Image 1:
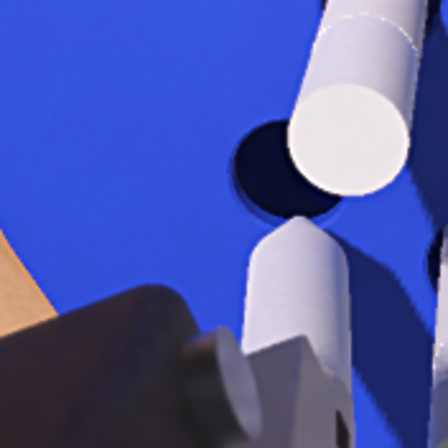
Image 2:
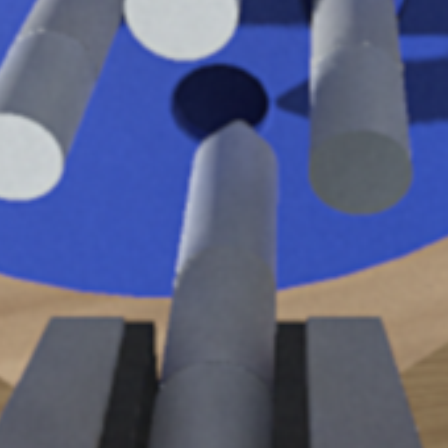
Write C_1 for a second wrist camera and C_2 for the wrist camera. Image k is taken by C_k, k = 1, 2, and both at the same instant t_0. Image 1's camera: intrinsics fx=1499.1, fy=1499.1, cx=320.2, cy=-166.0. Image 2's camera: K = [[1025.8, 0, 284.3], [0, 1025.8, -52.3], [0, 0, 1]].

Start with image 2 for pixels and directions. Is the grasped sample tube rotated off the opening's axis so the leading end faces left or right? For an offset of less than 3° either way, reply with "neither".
neither

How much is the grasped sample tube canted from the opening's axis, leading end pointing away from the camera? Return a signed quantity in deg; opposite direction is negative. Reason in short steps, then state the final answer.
If it were straight, the grasped sample tube would be seen about 35° from end-on
It's seen about 29° from end-on
Its back end leans 35 - 29 = 6° closer to the camera, so its leading end points farther from the camera
Answer: 6

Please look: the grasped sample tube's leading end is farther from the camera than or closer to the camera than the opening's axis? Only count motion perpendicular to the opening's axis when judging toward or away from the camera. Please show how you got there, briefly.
Image 2: leading end at (239, 130), opening at (221, 107)
Image 1: leading end at (299, 226), opening at (290, 177)
Let g be the gap along the axis, d the offset away from image 2's camera, and s the offset to the right in image 2
s ≈ 2.2 mm
In image 2 it looks 2.0 mm out along the axis: 0.56 g + 0.83 d - 0.01 s = 2.0
In image 1 it looks 2.0 mm across the axis (right is positive): -0.88 d + 0.48 s = 2.0
Solving: g = 5.2 mm, d = -1.1 mm
Answer: Closer

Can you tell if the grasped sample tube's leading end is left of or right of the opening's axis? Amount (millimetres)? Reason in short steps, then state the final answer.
Leading end at (239, 130), opening at (221, 107)
Gap along the axis ≈ 5.1 mm
Pushed straight in, it lands at (243, 102)
Its miss has a component of 20.4 px right
Scale that way ≈ 9.26 px/mm
Offset = 20.4 / 9.26 = 2.2 mm
Answer: Right, 2.2 mm
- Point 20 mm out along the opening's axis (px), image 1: (254, 299)
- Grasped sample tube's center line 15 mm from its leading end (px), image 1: (297, 324)
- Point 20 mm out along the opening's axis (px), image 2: (199, 231)
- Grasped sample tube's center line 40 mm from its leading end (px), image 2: (213, 425)
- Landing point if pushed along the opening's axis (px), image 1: (307, 198)

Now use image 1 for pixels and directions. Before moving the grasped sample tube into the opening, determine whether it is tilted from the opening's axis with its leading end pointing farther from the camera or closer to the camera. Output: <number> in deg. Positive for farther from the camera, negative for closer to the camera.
2

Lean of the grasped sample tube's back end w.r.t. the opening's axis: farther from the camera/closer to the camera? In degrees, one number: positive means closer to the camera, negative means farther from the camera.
2
